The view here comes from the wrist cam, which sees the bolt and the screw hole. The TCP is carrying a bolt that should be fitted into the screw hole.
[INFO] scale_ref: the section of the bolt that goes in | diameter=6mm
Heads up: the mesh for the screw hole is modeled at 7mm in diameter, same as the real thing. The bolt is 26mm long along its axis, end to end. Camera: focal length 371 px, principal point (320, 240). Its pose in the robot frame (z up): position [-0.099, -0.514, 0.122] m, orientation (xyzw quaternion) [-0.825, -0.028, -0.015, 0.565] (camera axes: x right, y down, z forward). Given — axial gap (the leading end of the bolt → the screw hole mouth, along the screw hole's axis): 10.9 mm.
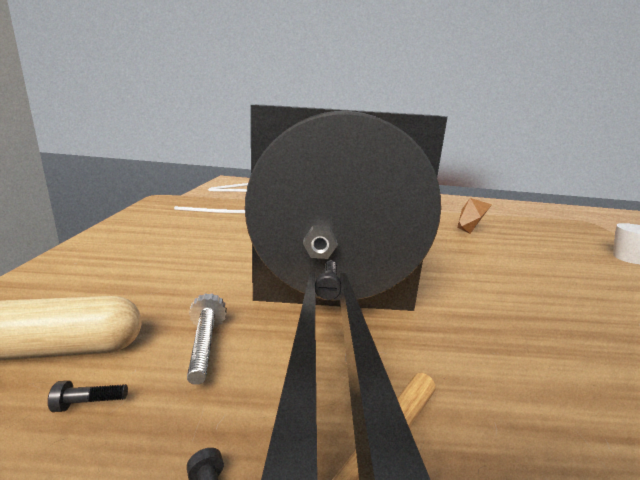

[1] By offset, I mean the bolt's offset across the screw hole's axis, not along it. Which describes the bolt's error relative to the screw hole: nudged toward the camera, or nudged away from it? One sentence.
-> It's nudged away from the camera.
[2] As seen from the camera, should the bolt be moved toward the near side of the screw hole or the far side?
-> near
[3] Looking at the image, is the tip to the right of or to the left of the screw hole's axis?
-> Right
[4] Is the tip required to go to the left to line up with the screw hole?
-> Yes
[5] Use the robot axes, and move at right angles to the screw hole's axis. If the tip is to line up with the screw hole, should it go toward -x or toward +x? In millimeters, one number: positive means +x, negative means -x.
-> -6.0
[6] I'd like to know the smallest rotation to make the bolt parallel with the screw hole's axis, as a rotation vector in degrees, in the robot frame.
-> [3, 0, 3]
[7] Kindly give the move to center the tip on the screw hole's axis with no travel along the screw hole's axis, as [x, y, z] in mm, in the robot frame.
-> [-6.0, 0.0, 6.4]
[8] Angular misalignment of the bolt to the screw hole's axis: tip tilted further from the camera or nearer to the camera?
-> Further
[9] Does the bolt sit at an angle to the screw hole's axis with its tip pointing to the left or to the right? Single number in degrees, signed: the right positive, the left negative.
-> 3
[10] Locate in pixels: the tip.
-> (331, 265)
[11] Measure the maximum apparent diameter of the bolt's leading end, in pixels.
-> 12
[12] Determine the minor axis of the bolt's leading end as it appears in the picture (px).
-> 11
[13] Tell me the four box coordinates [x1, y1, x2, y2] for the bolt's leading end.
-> [325, 260, 336, 271]
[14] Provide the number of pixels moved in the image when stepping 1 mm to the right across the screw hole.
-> 2.0
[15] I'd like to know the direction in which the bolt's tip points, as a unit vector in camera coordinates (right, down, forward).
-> [0.08, -0.31, 0.95]
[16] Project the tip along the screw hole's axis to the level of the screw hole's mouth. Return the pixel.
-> (331, 256)
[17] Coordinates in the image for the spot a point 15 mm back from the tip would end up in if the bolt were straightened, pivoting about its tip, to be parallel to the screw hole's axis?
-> (331, 280)
